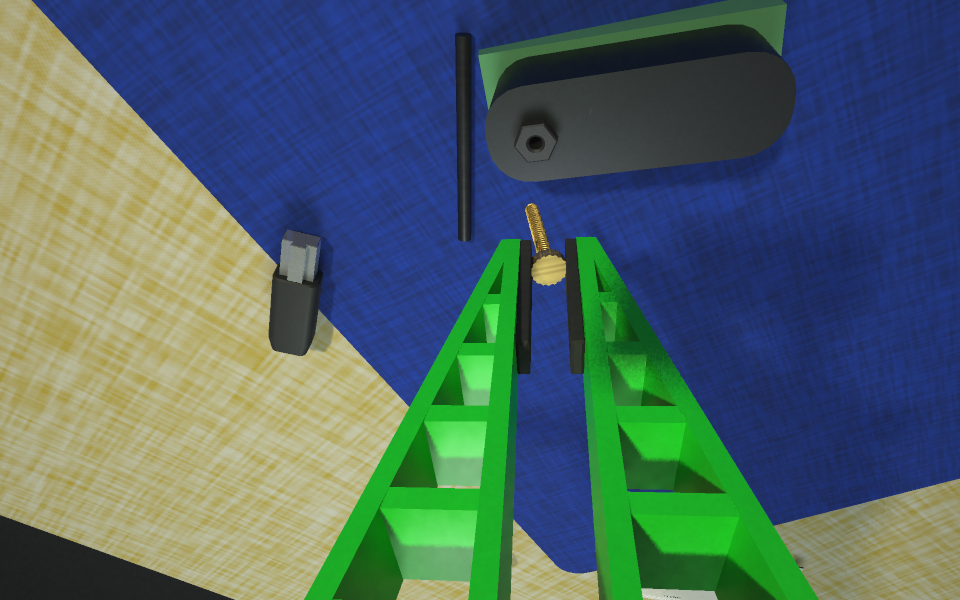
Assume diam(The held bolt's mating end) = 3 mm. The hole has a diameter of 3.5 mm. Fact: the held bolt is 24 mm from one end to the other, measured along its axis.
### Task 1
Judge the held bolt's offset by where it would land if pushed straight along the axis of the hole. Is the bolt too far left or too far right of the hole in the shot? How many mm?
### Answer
Right, 1 mm
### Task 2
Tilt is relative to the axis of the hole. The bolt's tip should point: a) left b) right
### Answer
b
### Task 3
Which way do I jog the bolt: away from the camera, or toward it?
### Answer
toward
